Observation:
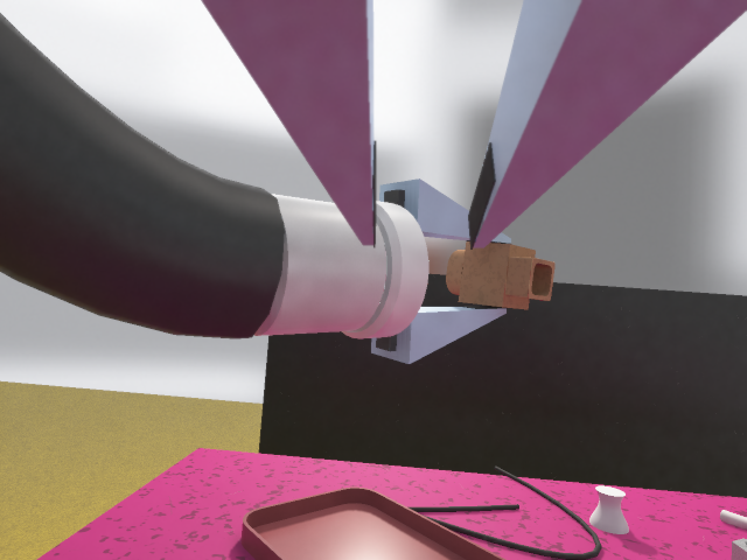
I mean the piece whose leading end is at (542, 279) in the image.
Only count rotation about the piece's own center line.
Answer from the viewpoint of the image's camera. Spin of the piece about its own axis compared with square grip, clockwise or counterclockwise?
clockwise
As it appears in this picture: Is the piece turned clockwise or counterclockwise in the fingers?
clockwise
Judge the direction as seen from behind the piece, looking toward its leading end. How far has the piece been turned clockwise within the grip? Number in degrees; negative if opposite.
-4
